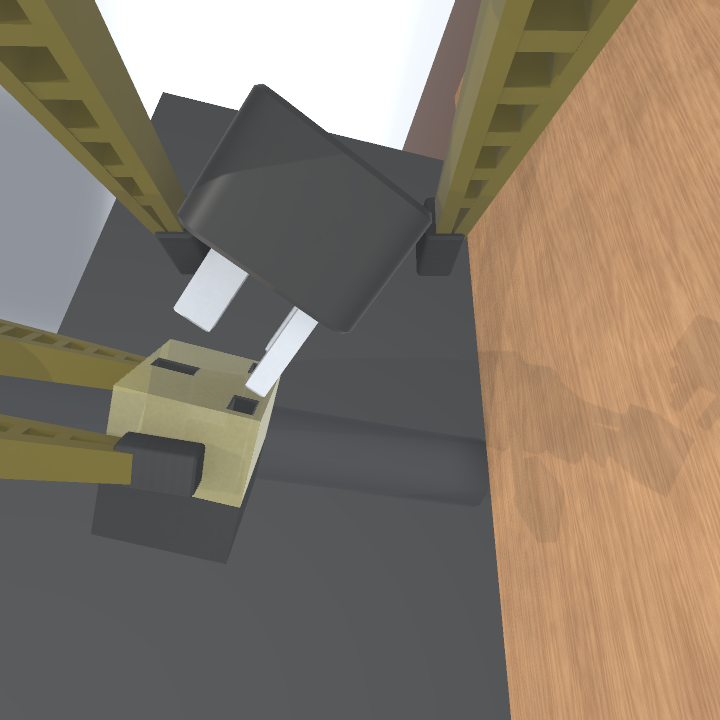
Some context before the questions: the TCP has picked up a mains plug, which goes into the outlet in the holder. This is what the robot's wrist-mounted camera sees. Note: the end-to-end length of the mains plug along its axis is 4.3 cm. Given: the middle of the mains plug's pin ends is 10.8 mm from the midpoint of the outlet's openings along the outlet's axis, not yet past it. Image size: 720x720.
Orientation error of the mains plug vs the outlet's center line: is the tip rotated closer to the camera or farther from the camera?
Farther
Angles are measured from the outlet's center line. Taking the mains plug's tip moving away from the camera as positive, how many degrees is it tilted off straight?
4.1°
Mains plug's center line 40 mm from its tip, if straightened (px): (270, 131)
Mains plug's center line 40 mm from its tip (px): (342, 168)
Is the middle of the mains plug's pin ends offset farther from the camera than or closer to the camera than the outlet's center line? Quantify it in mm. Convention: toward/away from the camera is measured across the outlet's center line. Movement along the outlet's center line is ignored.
Closer, 7.9 mm
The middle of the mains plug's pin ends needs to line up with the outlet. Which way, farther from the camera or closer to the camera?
Farther
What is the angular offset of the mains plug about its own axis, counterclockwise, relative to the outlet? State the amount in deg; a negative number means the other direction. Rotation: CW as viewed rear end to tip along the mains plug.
0.0
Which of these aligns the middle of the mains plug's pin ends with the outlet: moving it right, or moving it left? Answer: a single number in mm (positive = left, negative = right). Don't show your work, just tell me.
1.7
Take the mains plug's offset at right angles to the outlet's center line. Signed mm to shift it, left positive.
1.7 mm
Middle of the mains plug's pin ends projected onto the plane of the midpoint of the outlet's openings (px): (215, 390)
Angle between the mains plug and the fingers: 61.9°
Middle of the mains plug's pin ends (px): (225, 341)
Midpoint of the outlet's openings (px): (210, 375)
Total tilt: 20.5°
